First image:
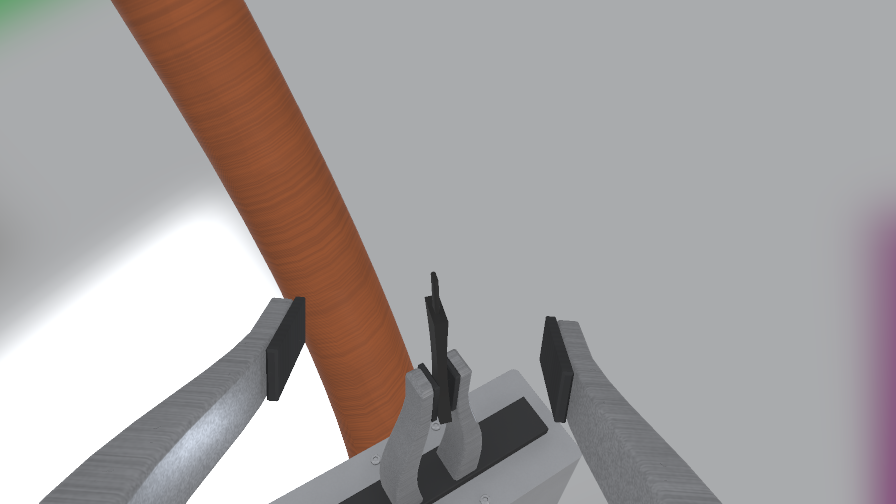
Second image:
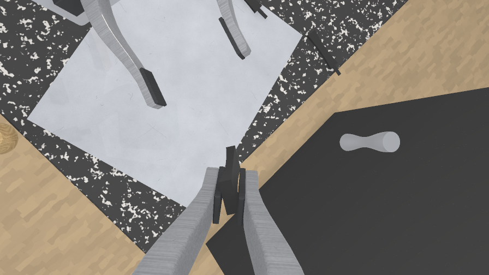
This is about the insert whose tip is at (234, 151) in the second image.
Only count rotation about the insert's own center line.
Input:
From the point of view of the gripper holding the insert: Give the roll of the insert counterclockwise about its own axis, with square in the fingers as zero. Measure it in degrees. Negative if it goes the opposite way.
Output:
17.7

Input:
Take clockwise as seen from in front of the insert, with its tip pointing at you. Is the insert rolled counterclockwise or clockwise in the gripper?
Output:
Clockwise
